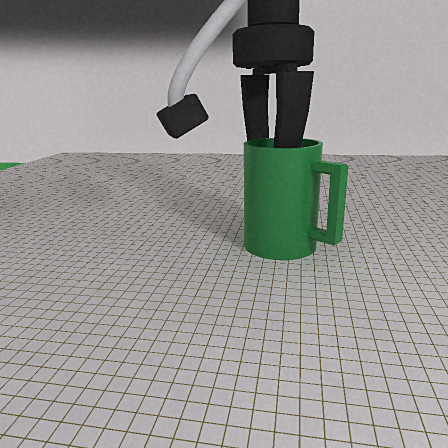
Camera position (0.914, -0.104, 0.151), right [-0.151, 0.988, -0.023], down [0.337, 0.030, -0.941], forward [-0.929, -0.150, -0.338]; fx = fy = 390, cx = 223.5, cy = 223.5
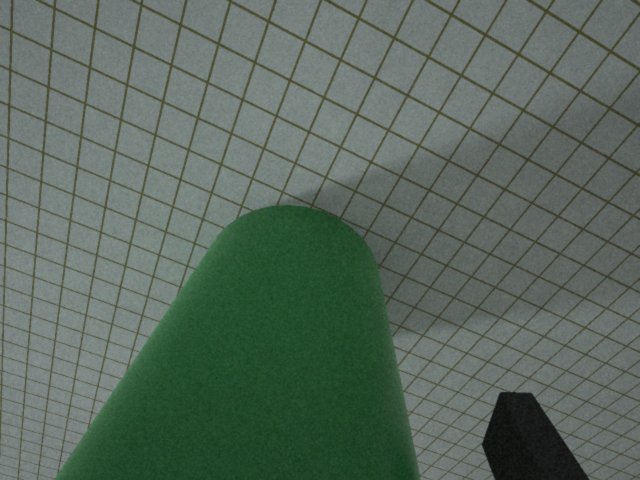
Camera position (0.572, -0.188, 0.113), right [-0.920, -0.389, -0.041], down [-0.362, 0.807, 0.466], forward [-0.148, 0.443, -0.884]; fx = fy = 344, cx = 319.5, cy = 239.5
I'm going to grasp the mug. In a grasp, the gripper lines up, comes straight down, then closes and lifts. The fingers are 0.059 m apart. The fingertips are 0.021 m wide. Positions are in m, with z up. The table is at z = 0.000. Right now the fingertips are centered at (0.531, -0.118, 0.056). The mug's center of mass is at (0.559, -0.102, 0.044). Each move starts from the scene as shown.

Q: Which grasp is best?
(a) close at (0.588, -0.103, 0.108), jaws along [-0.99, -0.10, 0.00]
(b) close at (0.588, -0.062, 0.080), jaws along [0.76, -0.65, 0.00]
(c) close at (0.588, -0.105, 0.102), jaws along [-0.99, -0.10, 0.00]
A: (b)

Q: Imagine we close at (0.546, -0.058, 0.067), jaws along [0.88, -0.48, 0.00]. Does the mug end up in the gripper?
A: No

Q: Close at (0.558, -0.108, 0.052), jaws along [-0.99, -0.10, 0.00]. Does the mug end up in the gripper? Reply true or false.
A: false
